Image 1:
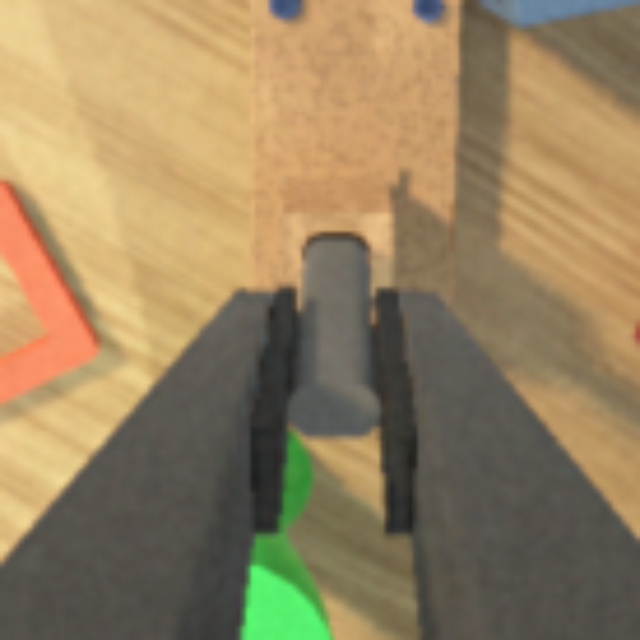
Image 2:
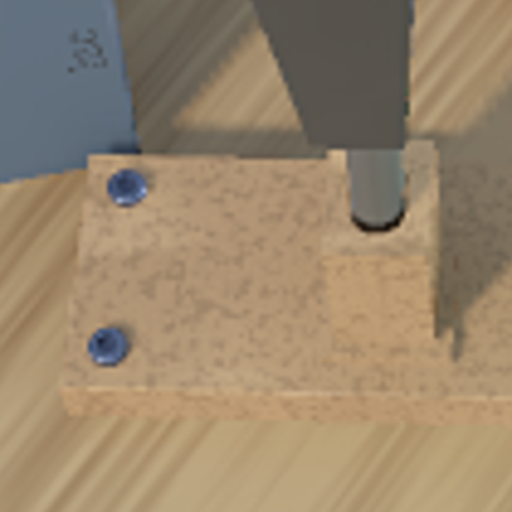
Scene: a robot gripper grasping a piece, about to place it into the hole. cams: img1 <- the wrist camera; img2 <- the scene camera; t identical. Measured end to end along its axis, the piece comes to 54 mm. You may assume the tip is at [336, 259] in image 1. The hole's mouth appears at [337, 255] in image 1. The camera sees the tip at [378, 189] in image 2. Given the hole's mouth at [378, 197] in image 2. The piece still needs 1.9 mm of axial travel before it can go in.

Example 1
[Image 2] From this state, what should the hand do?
It's lined up and straight, so push it straight in.
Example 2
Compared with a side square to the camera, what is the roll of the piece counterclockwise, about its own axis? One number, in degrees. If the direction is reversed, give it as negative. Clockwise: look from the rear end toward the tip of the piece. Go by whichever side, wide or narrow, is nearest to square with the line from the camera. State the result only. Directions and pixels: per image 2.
-9
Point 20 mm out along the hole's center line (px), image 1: [336, 297]
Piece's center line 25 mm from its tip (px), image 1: [335, 316]
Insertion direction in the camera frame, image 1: [0.00, -0.33, 0.94]
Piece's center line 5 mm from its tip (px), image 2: [375, 169]
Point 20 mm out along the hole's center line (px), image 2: [368, 112]
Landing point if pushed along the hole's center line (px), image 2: [378, 197]
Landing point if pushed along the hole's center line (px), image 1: [336, 255]
